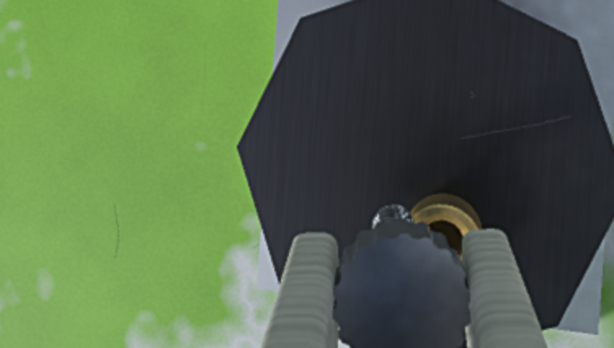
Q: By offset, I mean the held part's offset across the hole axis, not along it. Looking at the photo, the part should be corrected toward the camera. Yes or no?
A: No

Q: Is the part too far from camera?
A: No

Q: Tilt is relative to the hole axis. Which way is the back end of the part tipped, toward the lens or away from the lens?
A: Toward the lens

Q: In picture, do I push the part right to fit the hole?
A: Yes

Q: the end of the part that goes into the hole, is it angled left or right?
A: left
